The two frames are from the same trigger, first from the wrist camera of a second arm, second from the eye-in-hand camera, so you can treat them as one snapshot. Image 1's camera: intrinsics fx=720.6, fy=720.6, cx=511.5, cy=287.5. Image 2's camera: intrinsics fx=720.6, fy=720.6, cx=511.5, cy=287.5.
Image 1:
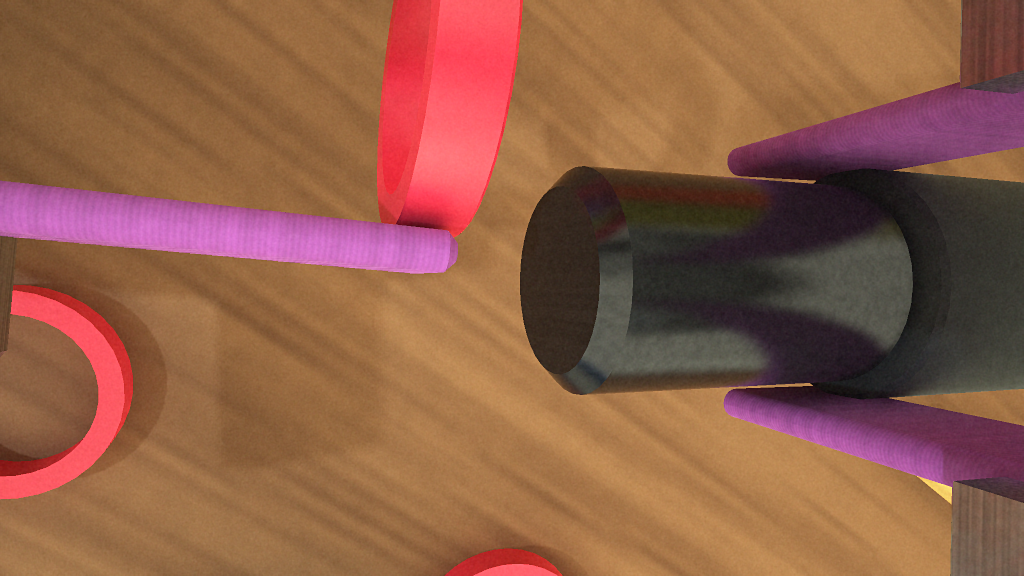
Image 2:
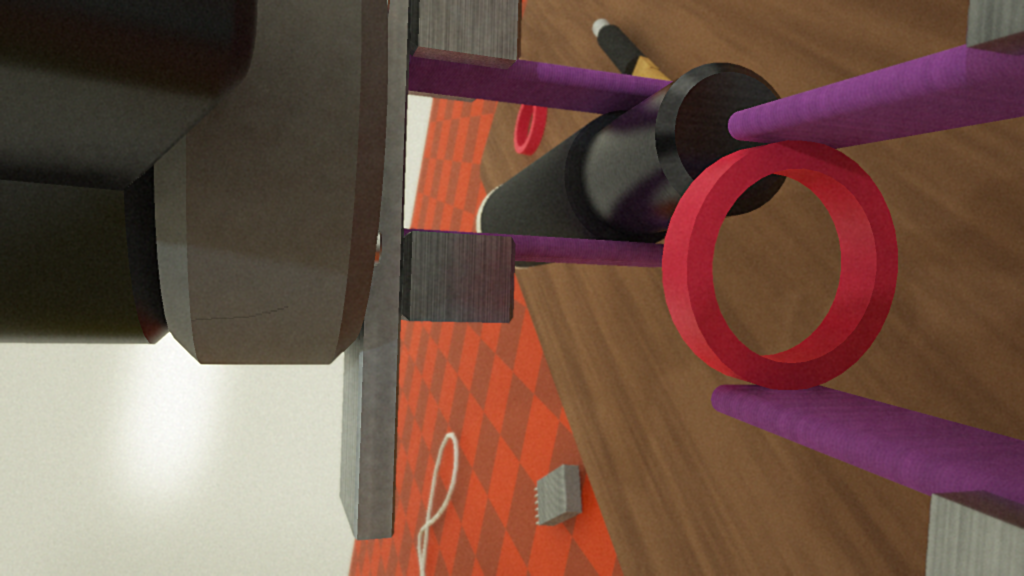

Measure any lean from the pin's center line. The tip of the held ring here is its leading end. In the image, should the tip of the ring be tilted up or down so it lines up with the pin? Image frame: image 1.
up

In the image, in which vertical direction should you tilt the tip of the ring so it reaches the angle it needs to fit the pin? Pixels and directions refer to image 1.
Up

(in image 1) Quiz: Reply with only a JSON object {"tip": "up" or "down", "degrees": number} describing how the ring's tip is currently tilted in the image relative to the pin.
{"tip": "down", "degrees": 4}

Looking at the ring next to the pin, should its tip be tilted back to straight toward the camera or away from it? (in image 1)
Its tip should be tilted back away from the camera.

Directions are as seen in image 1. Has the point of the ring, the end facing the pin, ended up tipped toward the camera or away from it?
Toward the camera

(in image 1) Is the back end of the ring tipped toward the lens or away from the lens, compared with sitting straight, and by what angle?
Away from the lens, 4°

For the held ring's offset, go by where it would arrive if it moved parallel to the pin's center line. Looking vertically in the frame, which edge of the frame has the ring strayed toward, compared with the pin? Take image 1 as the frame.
The top edge

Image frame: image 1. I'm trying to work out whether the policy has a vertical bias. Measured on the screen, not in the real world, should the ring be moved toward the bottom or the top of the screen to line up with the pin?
Bottom
